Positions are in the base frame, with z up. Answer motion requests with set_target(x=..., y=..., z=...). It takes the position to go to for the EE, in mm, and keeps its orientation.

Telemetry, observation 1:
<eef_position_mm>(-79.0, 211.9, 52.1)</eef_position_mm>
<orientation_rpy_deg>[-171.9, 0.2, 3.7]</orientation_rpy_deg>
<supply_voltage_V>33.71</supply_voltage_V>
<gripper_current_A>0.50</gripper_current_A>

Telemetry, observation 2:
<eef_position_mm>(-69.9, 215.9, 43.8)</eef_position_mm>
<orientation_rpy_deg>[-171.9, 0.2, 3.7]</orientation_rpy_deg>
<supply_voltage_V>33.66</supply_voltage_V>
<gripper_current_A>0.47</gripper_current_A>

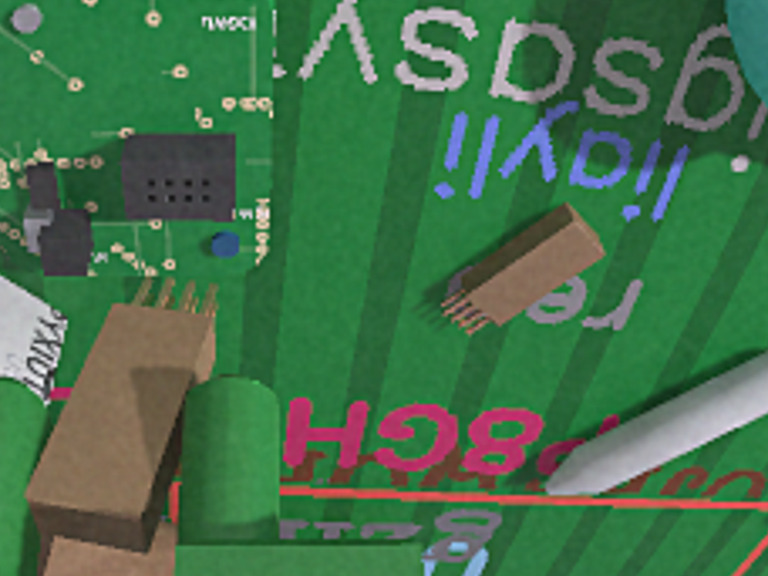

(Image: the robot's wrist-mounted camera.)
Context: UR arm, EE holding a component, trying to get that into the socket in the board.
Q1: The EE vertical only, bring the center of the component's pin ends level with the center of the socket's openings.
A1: set_target(x=-69.9, y=215.9, z=17.3)

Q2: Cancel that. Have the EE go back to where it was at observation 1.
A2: set_target(x=-79.0, y=211.9, z=52.1)

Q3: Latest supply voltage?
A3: 33.66 V
